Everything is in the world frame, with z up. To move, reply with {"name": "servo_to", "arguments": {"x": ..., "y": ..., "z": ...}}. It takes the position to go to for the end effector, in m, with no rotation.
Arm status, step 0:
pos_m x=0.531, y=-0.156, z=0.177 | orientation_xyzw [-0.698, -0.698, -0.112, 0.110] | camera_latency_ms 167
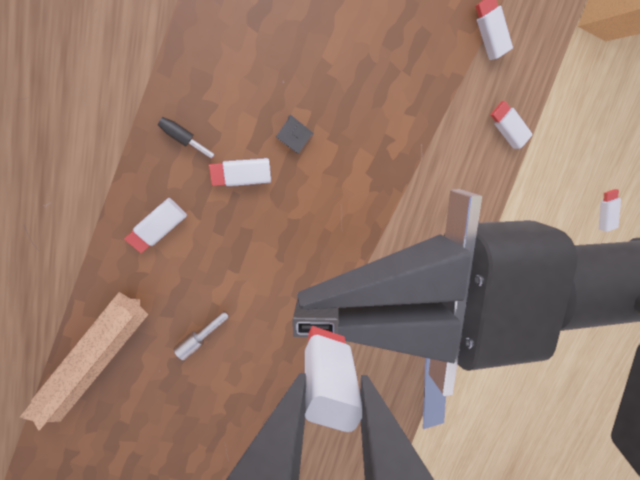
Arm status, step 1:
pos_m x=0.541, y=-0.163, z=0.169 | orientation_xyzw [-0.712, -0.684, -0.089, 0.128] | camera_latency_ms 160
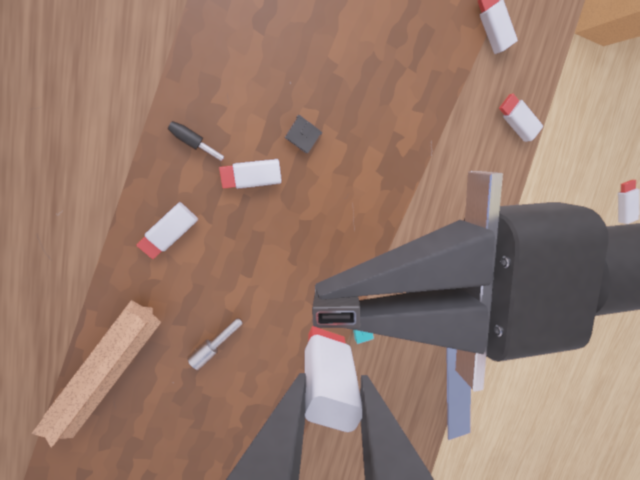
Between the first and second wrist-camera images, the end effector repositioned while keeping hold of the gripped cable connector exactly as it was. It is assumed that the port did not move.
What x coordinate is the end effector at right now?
0.541
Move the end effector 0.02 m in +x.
{"name": "servo_to", "arguments": {"x": 0.561, "y": -0.163, "z": 0.169}}
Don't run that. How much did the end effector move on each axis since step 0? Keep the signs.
x=0.010, y=-0.007, z=-0.008
